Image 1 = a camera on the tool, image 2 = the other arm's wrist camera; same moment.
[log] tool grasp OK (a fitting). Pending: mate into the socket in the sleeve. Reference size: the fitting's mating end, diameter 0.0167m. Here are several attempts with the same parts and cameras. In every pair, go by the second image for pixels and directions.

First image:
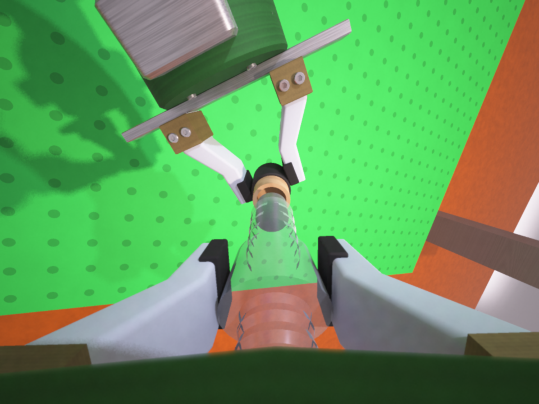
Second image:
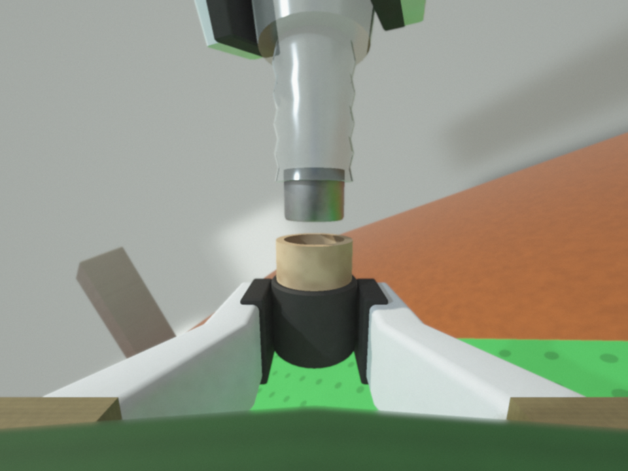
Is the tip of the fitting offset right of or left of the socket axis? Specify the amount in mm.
0 mm
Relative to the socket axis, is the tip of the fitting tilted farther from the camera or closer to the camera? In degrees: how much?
0.0 degrees
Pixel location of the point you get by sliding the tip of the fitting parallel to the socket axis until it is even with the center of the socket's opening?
(314, 238)

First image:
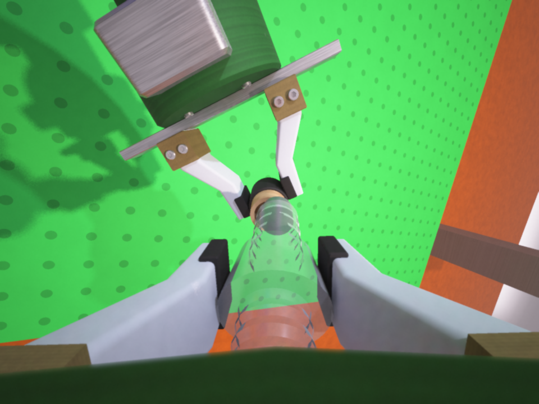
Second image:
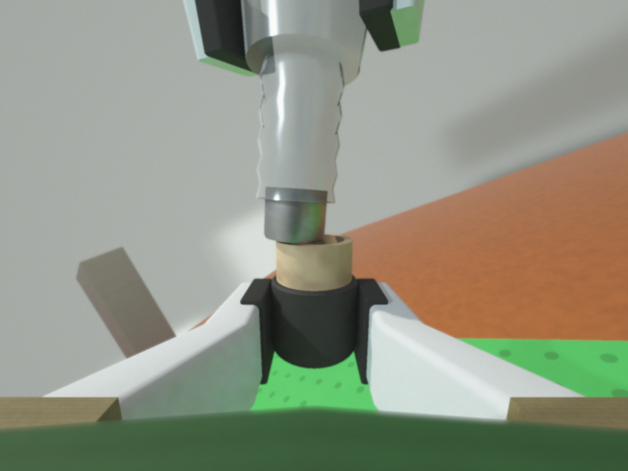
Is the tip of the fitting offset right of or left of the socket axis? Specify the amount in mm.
Left, 6 mm
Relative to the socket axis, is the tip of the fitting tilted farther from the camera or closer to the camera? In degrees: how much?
Farther, 0.2 degrees
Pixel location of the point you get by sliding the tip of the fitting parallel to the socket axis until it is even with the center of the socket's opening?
(294, 239)
